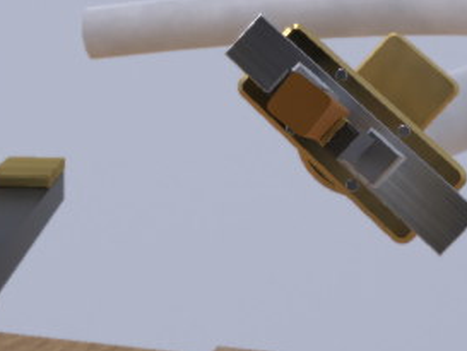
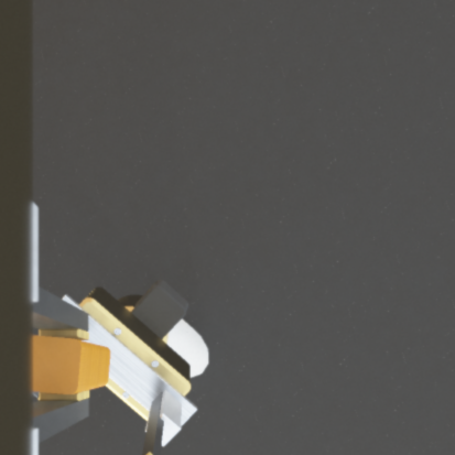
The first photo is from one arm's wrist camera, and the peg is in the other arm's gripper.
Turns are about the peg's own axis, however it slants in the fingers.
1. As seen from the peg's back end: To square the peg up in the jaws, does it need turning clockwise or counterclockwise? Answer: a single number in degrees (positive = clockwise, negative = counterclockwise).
-5
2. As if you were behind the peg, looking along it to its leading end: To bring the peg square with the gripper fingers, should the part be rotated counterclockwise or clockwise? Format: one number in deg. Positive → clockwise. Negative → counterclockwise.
-5
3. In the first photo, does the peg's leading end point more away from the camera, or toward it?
Toward
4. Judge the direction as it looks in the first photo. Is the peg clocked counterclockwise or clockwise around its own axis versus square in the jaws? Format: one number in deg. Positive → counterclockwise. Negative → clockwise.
5
